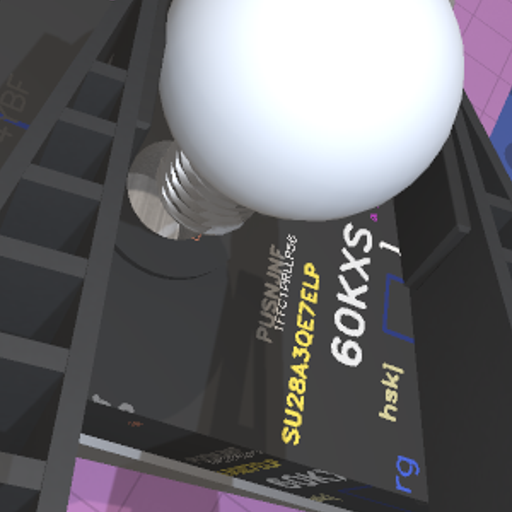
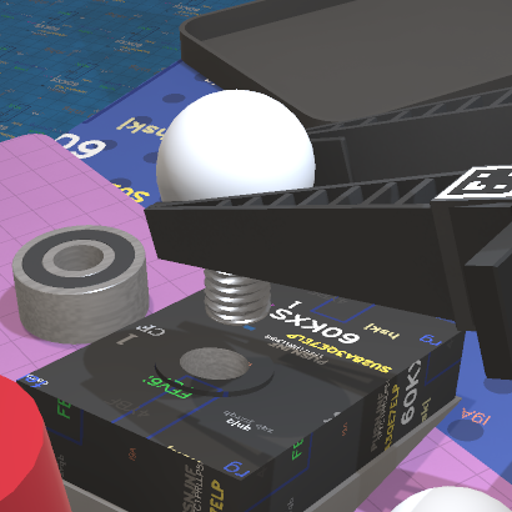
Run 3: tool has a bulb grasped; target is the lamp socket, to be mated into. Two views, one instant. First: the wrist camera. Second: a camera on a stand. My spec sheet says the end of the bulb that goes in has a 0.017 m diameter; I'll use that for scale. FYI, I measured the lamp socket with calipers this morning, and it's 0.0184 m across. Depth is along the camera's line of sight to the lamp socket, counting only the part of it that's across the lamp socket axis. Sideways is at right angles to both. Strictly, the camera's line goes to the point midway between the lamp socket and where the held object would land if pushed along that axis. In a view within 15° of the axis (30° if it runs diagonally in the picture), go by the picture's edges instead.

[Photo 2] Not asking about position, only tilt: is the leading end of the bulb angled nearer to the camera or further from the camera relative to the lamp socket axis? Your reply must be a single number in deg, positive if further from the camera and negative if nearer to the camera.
+6.8

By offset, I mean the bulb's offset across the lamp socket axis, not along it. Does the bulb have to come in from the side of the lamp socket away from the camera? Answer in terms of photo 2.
No

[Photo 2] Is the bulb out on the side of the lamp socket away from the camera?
No

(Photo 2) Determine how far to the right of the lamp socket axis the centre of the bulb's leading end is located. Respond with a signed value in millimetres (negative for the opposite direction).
+4.9

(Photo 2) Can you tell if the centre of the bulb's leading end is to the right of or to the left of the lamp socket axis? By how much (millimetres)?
4.9 mm right

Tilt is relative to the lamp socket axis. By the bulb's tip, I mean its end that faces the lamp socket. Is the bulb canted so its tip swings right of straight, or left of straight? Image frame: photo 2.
Right

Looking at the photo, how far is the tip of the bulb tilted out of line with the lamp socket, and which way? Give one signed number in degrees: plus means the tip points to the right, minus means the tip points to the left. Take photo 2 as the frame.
4.8°
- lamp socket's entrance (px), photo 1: (175, 189)
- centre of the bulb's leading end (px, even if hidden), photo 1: (205, 186)
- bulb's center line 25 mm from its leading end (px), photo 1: (266, 116)
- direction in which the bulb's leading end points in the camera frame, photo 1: [-0.40, 0.52, 0.75]
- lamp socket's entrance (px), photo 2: (214, 363)
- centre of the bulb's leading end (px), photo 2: (237, 309)
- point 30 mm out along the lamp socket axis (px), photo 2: (222, 258)
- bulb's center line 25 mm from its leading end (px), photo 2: (236, 222)
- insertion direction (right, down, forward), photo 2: [-0.04, 0.90, 0.43]
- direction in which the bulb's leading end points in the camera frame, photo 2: [0.06, 0.85, 0.53]
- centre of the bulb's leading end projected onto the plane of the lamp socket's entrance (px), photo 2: (232, 374)
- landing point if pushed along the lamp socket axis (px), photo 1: (155, 222)

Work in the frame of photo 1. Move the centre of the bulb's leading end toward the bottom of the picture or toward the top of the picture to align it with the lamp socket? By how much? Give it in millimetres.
2.7 mm up

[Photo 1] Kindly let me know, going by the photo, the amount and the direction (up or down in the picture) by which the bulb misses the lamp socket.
Down, 2.7 mm
